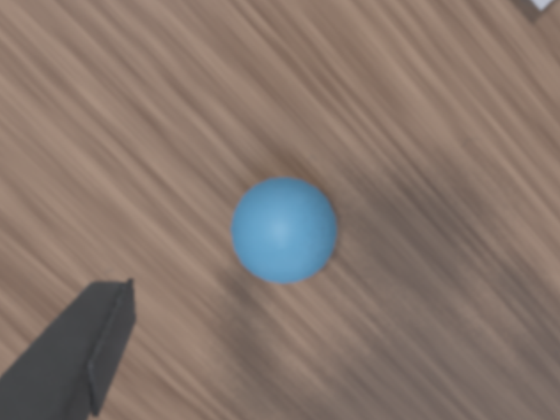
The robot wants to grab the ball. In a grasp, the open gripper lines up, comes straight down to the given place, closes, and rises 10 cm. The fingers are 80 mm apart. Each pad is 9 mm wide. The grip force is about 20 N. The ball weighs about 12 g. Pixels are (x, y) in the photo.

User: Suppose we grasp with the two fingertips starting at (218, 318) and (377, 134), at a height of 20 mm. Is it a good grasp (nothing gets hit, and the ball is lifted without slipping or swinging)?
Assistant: Yes
